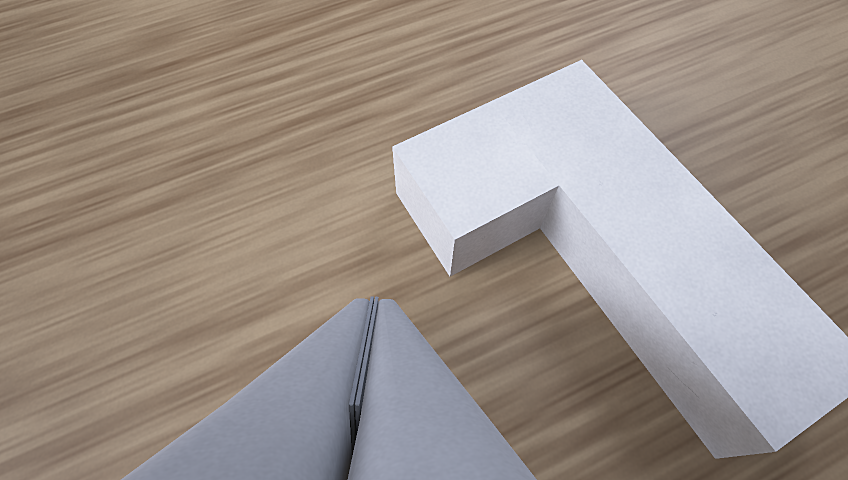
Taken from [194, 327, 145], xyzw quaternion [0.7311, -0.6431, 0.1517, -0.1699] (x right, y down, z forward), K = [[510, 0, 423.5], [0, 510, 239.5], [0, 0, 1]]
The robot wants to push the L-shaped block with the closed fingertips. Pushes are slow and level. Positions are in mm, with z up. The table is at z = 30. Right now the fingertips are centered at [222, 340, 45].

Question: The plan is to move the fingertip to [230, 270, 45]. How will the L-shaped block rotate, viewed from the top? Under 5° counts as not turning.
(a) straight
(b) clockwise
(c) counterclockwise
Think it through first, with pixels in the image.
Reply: The push goes from [375, 326] to [726, 331].
In the image, it goes mostly right.
The center of mass is at [601, 228]. Projected to the push's height, it's at [608, 217].
The push's line passes below the center of mass.
Pushing right, below the center of mass, turns it counterclockwise.
Answer: c

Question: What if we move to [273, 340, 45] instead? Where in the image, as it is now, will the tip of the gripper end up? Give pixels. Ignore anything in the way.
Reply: [410, 126]

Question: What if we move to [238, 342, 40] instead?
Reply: [383, 264]

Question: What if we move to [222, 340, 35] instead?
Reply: [379, 340]
